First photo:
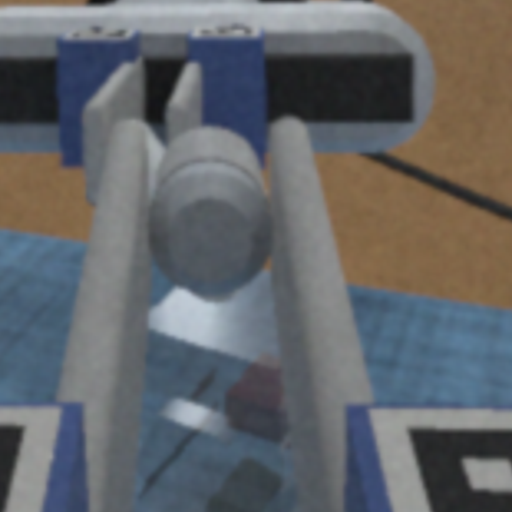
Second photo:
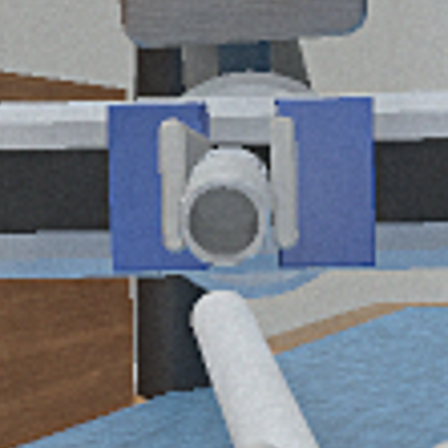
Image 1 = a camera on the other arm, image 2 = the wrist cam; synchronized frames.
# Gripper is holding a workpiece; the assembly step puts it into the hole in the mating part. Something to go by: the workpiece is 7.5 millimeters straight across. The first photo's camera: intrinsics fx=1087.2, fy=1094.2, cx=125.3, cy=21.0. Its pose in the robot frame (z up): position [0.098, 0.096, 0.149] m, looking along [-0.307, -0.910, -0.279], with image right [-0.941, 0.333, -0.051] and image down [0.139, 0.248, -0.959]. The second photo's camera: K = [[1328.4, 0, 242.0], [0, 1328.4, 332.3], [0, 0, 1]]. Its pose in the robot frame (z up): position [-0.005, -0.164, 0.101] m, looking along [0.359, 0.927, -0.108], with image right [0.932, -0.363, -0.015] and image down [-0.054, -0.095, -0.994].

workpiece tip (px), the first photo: [216, 271]
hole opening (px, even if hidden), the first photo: [209, 177]
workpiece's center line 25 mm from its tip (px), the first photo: [183, 219]
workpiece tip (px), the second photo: [221, 318]
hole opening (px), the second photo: [223, 222]
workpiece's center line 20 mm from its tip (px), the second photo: [244, 372]
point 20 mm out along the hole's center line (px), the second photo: [215, 261]
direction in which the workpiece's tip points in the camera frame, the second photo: [-0.14, -0.32, 0.94]
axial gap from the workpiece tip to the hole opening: 2.8 mm
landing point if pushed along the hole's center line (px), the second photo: [222, 312]
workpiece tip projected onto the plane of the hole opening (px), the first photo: [216, 279]

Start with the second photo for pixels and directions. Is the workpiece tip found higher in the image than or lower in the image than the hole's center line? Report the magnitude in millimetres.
lower, 11.7 mm

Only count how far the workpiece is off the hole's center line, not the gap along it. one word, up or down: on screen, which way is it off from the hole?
down

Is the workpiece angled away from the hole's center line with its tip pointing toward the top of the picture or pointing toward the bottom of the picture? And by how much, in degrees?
up, 1°

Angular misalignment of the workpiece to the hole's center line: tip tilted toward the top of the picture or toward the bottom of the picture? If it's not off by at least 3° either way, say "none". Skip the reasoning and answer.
none

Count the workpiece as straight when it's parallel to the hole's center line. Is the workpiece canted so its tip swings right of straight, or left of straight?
Left

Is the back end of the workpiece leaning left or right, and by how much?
Right, 10°

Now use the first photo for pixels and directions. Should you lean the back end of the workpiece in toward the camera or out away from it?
toward

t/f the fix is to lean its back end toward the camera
true
